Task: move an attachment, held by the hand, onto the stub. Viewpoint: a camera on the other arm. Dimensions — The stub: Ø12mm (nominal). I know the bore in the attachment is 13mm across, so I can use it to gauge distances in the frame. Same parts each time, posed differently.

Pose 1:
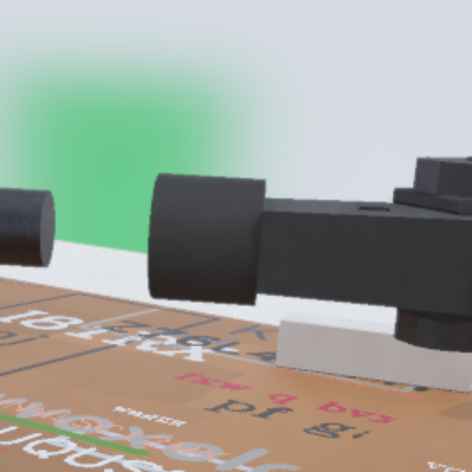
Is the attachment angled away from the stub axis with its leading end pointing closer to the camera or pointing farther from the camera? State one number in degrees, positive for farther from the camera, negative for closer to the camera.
0

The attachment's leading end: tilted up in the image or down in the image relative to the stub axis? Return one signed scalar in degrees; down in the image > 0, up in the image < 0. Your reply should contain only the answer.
0

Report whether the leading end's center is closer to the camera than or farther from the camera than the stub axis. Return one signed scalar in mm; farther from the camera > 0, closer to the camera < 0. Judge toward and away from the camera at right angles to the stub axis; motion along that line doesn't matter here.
0.0

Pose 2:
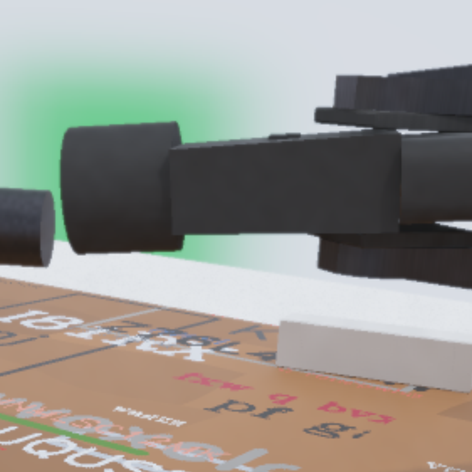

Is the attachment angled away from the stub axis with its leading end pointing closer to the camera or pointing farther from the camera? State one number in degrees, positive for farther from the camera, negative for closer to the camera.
2

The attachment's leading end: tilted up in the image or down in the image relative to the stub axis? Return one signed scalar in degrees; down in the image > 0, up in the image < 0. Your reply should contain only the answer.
6

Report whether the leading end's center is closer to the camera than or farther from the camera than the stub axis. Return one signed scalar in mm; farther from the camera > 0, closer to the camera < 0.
-0.1

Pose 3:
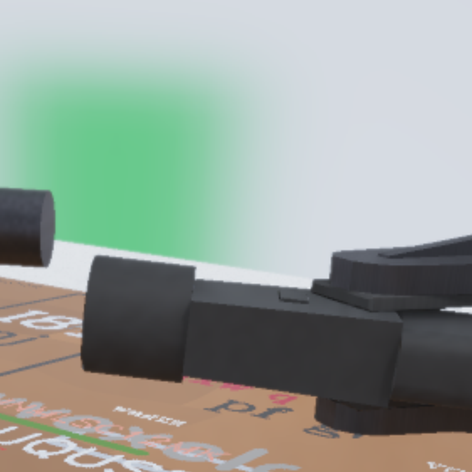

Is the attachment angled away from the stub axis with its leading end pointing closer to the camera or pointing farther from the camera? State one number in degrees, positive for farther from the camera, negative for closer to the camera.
-3

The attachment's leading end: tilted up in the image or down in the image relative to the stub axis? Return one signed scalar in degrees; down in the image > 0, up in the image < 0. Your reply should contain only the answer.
-3

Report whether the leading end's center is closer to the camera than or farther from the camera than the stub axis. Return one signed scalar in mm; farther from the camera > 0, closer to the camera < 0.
6.4

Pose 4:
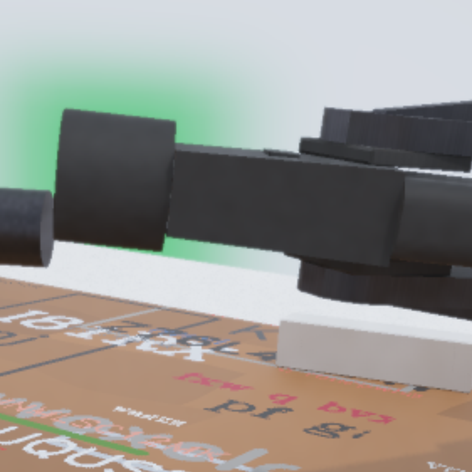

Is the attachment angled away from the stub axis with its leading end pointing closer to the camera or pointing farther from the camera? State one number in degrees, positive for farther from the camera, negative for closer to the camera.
-8

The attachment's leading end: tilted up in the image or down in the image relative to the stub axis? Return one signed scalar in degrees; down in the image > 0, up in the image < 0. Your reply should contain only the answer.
-2

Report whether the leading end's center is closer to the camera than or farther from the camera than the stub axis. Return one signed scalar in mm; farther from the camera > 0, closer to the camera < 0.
-6.4

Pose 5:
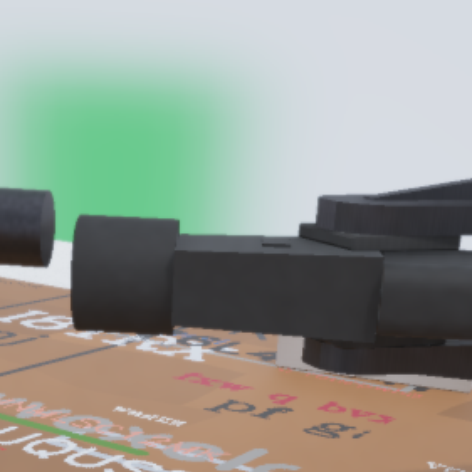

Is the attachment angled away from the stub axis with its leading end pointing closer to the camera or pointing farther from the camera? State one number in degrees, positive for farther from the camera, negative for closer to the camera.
-3

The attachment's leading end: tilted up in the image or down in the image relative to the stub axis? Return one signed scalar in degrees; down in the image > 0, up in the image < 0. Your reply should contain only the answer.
1

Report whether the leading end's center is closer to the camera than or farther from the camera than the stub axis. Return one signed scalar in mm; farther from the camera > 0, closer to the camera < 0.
11.2

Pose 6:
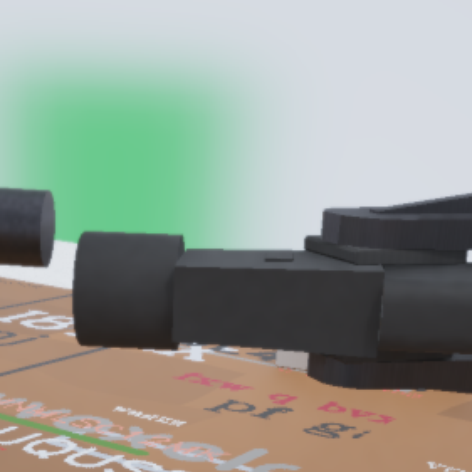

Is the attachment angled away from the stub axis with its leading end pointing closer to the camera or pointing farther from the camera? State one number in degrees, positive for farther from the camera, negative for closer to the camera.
1

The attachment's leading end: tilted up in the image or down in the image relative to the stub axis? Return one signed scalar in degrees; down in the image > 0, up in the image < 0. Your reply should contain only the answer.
1

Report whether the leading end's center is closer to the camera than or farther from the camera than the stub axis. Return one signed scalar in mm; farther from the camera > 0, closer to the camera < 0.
12.0

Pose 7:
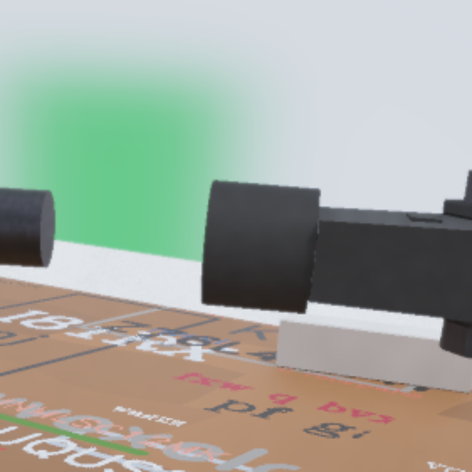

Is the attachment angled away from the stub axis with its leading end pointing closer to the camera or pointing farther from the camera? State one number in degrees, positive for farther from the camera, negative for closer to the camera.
-1

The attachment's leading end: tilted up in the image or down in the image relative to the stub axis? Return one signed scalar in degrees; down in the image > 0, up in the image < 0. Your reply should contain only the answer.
-1

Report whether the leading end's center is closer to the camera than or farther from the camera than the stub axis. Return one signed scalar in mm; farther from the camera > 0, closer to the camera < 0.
1.9

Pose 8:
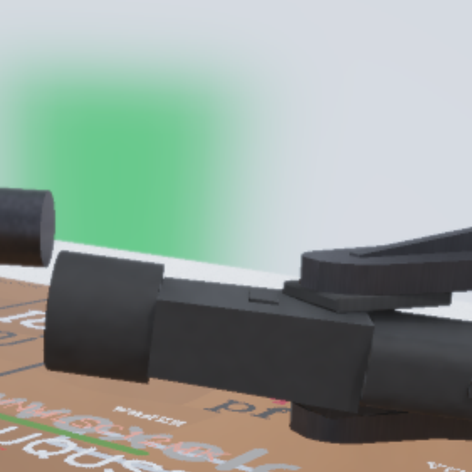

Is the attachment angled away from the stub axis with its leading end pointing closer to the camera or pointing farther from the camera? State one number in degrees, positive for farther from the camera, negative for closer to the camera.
-3

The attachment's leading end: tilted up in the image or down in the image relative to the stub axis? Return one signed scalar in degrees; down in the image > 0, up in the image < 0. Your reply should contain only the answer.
-4

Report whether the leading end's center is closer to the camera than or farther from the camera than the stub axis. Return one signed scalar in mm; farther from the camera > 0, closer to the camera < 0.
0.5
